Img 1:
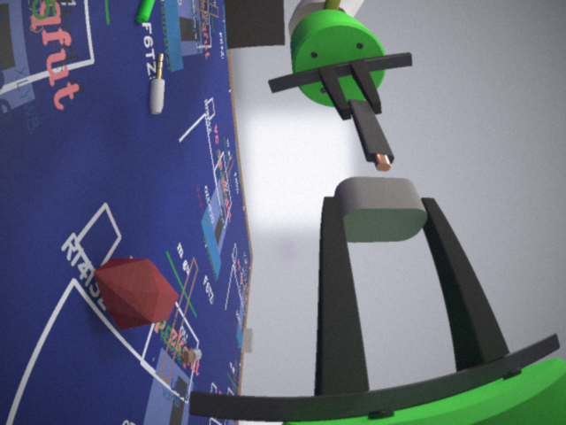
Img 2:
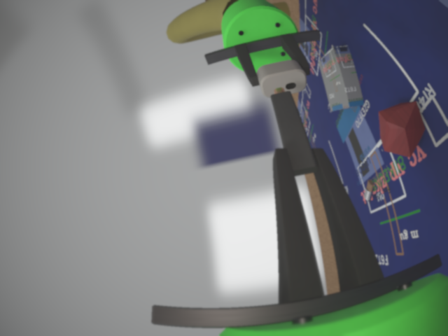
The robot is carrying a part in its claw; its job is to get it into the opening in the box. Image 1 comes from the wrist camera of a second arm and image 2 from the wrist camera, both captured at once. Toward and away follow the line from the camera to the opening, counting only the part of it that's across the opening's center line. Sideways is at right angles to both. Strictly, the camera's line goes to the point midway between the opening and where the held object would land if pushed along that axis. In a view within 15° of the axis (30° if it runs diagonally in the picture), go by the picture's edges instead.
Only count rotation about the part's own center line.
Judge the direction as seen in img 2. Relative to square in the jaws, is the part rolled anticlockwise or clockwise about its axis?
Anticlockwise
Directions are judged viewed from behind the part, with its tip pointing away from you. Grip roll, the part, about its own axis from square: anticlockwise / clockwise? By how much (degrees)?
Anticlockwise, 19 deg
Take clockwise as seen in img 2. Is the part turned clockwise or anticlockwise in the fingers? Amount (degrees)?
Anticlockwise, 19 deg
